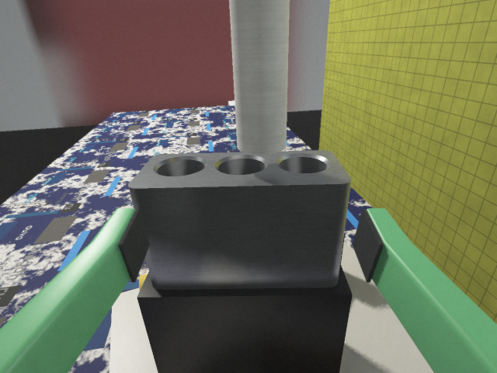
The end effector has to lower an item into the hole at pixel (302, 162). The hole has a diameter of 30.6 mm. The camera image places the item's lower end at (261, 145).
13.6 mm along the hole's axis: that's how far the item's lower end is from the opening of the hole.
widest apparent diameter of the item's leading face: 49 px
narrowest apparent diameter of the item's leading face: 16 px
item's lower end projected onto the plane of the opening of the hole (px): (261, 166)
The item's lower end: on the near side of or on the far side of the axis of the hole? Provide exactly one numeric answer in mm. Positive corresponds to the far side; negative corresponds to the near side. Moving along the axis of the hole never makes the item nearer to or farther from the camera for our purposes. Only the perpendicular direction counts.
-7.5
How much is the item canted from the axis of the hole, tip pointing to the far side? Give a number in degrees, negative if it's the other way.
0.0
